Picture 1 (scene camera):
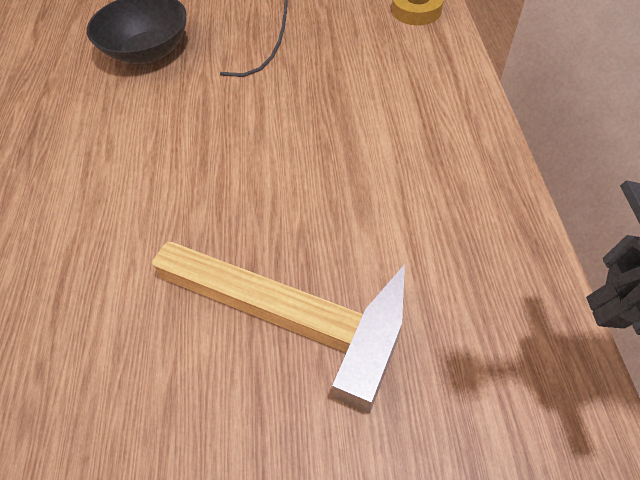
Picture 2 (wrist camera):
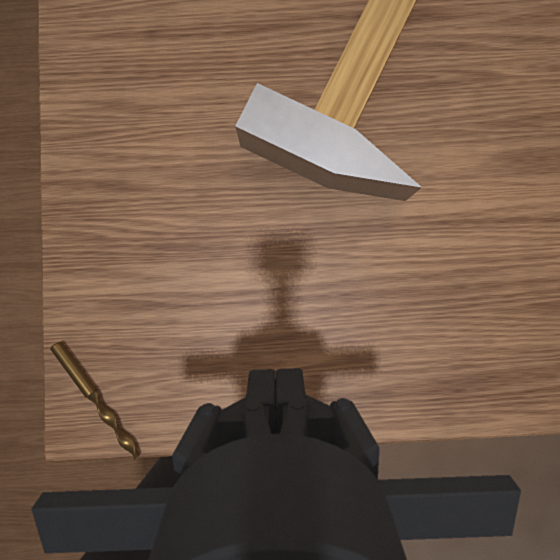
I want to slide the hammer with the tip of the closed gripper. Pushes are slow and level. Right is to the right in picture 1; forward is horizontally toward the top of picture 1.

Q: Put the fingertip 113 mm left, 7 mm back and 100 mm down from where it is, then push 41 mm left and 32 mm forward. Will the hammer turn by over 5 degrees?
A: No.
